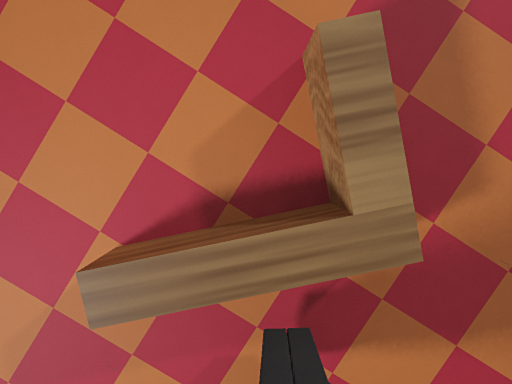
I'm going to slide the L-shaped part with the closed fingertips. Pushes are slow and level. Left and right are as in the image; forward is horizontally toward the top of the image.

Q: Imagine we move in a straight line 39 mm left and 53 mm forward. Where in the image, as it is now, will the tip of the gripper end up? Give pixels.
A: (167, 197)

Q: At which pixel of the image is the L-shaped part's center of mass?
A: (285, 207)

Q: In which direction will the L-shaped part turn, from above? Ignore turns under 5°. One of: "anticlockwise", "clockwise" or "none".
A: clockwise

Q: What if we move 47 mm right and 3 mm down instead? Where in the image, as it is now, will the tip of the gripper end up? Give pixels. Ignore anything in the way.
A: (420, 348)

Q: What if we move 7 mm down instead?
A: (284, 342)
